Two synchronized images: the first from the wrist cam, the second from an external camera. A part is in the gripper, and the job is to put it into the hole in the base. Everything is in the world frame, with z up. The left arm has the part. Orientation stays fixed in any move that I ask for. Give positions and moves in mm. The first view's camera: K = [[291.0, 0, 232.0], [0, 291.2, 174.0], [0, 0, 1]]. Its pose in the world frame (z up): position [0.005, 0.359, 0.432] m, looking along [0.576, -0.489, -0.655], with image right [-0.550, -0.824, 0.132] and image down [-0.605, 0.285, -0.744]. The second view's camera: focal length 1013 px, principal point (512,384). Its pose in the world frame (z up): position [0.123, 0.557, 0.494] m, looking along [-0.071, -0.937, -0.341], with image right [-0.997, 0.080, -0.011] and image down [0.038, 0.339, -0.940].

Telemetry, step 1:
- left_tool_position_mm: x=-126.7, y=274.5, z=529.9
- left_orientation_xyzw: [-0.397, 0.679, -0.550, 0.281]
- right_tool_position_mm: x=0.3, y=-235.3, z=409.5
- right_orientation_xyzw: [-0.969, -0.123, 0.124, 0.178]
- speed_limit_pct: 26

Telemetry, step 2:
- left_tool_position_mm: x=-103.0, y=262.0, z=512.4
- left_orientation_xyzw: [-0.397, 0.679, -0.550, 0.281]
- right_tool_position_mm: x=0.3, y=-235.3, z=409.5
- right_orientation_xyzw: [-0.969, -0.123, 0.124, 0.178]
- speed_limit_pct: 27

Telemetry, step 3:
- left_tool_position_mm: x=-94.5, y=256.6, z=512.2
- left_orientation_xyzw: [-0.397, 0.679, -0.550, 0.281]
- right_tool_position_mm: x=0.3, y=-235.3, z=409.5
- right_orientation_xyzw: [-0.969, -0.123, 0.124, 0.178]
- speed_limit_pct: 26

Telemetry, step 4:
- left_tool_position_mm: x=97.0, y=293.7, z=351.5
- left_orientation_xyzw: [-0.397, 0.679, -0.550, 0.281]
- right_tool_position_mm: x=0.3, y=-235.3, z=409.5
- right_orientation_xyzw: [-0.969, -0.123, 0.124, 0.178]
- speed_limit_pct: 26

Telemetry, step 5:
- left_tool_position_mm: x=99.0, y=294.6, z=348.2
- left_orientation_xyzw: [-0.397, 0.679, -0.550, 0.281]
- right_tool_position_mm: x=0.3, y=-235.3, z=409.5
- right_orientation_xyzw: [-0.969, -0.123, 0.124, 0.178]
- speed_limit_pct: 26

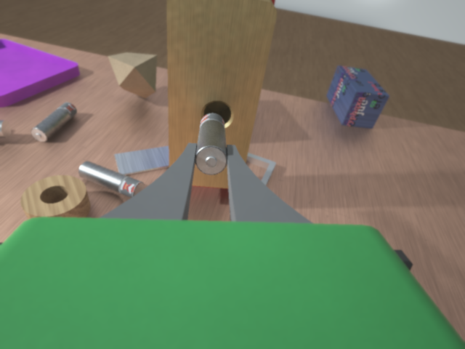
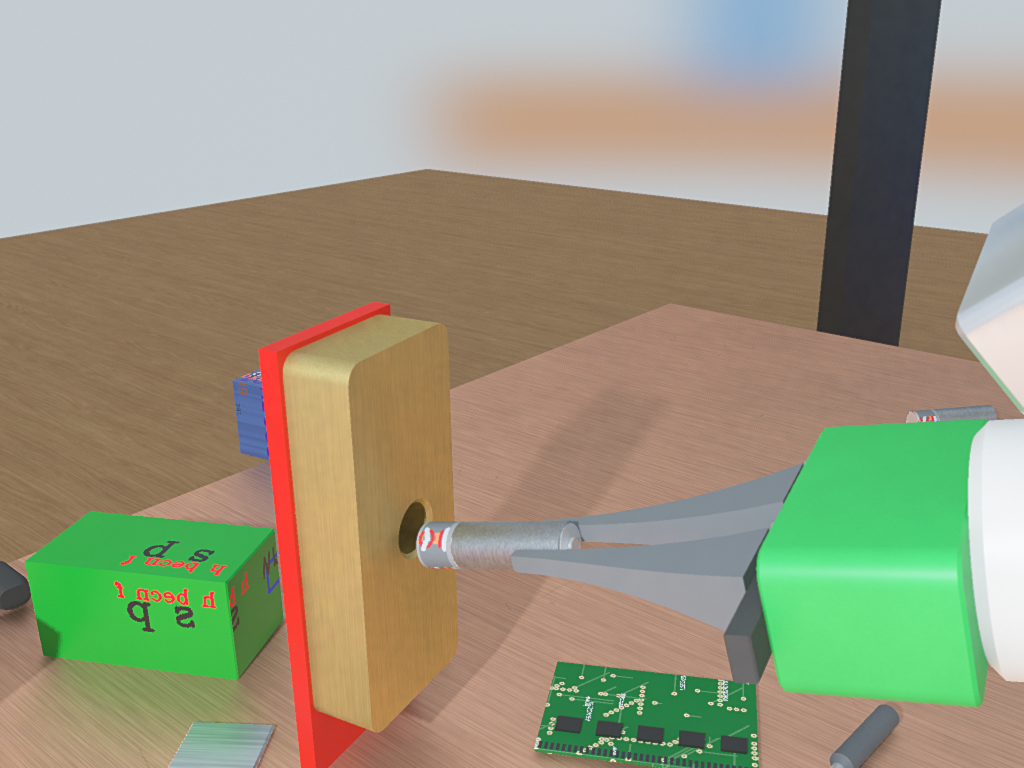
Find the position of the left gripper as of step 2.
x=-103.0, y=262.0, z=512.4
